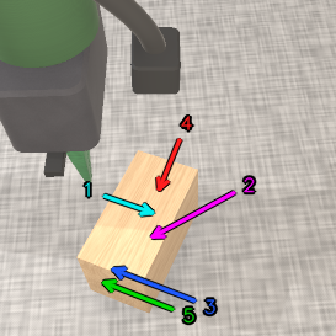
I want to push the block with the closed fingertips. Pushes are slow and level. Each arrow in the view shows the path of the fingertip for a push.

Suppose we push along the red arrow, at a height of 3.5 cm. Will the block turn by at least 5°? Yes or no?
No
